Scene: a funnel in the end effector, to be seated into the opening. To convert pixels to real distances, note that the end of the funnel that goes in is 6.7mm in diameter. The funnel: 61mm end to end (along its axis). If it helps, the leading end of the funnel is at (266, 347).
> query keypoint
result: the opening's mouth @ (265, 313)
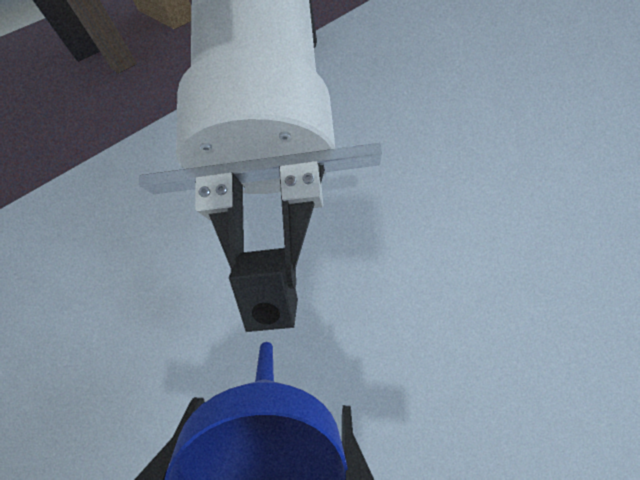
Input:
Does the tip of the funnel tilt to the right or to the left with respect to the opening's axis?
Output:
Left
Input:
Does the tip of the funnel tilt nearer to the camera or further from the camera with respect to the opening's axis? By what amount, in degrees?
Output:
15° further
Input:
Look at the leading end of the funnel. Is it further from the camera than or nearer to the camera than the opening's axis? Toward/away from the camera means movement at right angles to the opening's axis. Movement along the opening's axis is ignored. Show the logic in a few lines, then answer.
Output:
Tip at (266, 347), opening at (265, 313)
Gap along the axis ≈ 9.5 mm
Pushed straight in, it lands at (269, 331)
Its miss has a component of 16.1 px further from the camera
Scale that way ≈ 1.78 px/mm
Offset = 16.1 / 1.78 = 9.0 mm
Final answer: Further
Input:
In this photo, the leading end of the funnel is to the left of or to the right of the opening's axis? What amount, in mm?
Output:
3.3 mm right
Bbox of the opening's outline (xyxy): [251, 302, 279, 324]
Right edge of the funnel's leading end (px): (272, 348)
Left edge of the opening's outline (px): (251, 310)
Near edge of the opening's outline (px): (268, 302)
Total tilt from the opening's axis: 16°
